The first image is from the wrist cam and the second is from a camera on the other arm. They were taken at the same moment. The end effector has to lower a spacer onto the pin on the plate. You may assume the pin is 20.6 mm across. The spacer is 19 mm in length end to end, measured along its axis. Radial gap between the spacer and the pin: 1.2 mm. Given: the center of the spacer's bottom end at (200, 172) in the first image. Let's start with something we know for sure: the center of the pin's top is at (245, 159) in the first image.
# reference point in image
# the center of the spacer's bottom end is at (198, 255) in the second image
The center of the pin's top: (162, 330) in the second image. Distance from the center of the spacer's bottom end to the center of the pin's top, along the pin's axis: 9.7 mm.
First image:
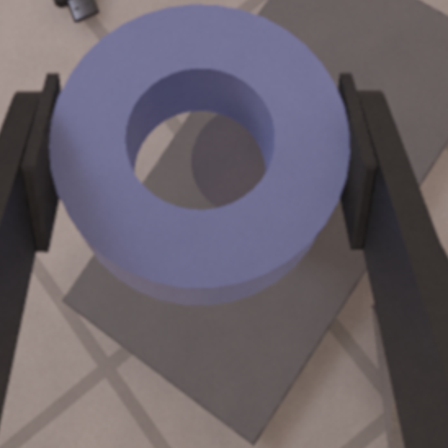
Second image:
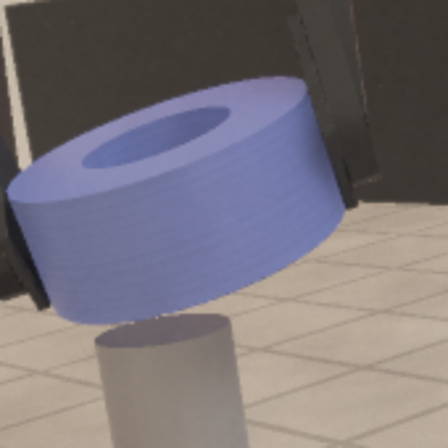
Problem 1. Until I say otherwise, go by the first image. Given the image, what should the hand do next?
Swing the spacer's tail end 10° left and 8° down in the image, pivoting on its lower end. Move the spacer 7 mm right and 4 mm up in the image. Then push it straight on.
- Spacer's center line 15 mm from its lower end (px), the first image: (200, 144)
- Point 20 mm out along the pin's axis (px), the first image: (229, 139)
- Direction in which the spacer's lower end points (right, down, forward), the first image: [-0.03, 0.35, 0.93]
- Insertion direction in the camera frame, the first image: [0.14, 0.22, 0.97]
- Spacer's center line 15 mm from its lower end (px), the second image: (164, 161)
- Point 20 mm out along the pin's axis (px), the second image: (140, 196)
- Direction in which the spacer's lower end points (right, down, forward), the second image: [0.32, 0.86, 0.40]
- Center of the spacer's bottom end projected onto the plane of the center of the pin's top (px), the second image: (208, 318)
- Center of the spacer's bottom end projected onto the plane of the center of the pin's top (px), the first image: (209, 180)

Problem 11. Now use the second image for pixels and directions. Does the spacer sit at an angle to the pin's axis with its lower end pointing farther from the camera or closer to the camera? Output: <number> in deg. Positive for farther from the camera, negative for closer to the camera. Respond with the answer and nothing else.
7

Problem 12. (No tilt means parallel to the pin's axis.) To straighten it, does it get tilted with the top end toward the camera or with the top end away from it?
Top away
